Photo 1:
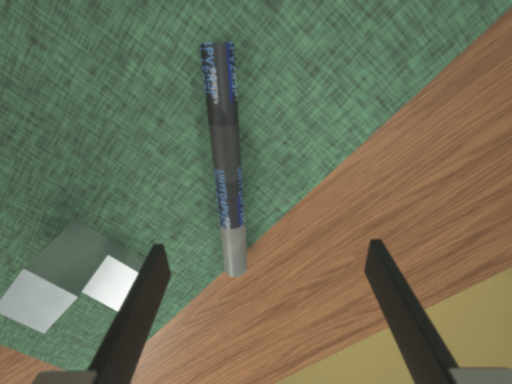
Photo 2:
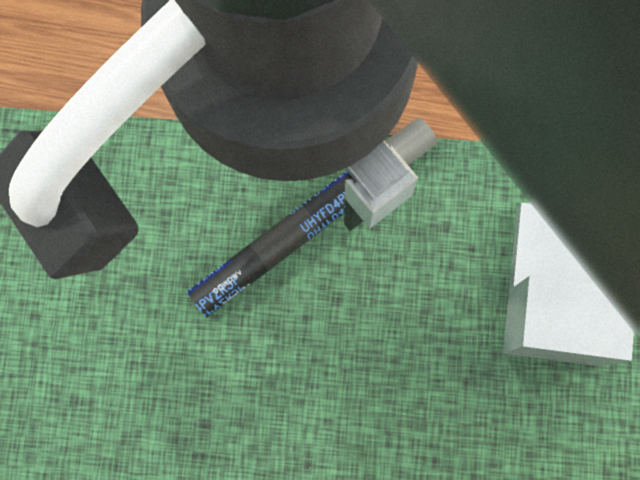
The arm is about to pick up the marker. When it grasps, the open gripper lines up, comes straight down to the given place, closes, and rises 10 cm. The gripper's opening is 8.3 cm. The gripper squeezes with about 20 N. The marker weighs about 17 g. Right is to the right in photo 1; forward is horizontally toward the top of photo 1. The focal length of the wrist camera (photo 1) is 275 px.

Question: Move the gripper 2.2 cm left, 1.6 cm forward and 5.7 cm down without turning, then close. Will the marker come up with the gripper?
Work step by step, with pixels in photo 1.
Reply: Open fingertips: (154, 170) and (298, 165)
Their height above the table: 0.8 cm
Way in: clear.
The fingers overlap it by 0.9 cm from their tips.
Width at the pads: 1.5 cm
Once gripped, the pads press on it head-on.
Weight: about 17 g
Center of mass: (228, 179), 0.7 cm horizontally from the middle of where it's gripped
The pads can hold that.
Answer: Yes.

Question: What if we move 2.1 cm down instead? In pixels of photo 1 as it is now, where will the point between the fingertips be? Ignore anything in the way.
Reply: (265, 227)

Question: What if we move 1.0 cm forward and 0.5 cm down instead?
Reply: (266, 231)

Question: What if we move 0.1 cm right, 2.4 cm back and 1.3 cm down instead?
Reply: (267, 276)

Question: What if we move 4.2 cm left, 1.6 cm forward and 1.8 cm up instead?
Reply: (143, 257)
